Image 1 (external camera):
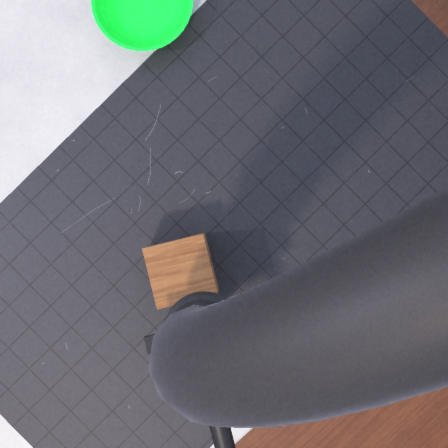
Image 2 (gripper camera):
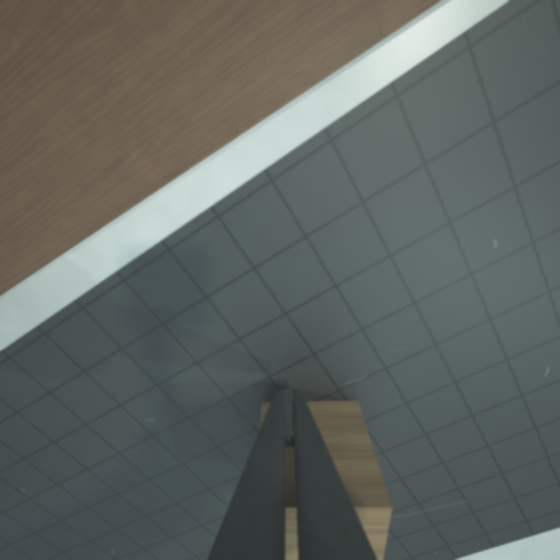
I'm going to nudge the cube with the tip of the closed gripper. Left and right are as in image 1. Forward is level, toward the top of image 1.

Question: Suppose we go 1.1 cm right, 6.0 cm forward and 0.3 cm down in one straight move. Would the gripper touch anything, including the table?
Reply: Yes
